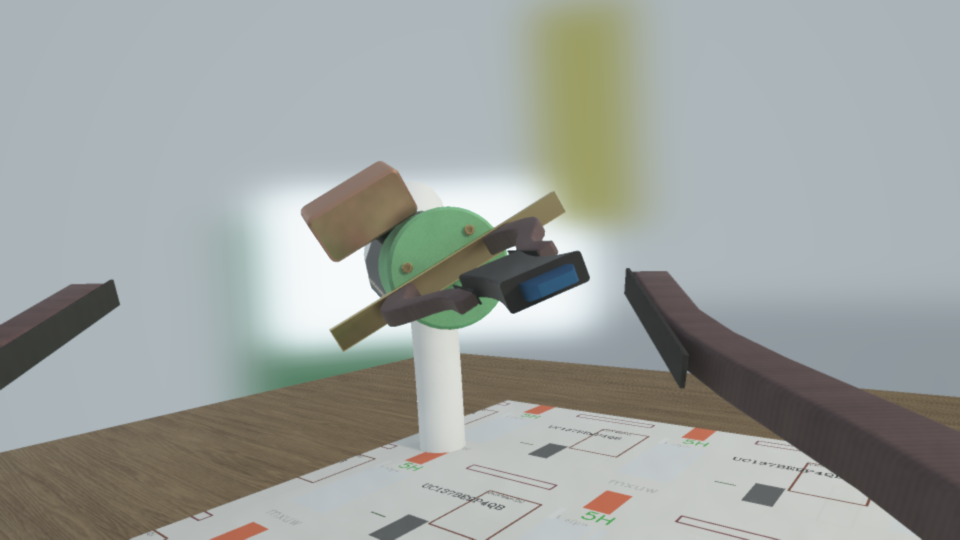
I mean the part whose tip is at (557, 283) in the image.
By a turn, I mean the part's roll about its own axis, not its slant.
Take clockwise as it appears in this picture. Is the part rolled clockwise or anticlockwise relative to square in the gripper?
clockwise
